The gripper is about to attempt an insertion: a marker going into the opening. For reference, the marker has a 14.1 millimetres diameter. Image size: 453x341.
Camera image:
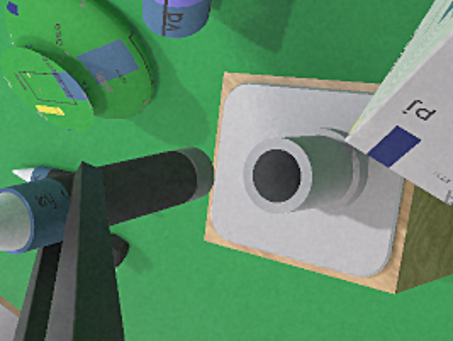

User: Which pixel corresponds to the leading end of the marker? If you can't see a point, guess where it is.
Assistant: (193, 172)
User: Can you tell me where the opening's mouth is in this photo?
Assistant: (276, 176)
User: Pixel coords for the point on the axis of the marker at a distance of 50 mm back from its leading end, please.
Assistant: (66, 206)
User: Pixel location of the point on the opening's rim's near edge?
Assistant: (301, 173)
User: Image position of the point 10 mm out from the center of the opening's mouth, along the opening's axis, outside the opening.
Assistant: (256, 178)
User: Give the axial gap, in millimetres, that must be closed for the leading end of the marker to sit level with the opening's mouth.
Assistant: 34 mm
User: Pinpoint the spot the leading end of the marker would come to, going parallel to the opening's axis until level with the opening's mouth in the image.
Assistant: (267, 165)
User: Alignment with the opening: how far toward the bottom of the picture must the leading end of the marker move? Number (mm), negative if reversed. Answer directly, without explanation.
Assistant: 3
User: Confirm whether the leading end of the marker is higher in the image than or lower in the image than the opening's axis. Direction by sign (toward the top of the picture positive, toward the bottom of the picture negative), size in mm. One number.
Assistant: 3
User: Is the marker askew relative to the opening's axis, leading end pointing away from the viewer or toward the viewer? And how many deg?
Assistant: away, 4°
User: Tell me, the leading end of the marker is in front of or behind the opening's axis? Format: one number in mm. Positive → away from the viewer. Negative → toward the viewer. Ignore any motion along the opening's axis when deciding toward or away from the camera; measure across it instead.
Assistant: 3
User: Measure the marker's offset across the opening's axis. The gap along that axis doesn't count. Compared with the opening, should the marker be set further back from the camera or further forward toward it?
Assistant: Further forward
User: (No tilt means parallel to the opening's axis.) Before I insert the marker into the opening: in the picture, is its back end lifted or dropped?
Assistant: Dropped
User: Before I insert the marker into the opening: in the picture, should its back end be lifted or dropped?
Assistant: Lifted
